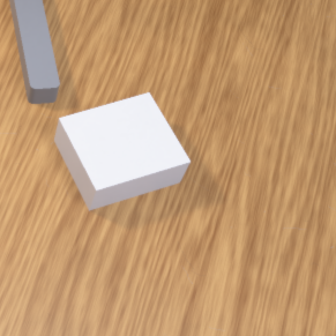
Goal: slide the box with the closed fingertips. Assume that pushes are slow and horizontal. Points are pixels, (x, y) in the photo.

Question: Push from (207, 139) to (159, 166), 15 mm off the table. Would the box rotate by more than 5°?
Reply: Yes
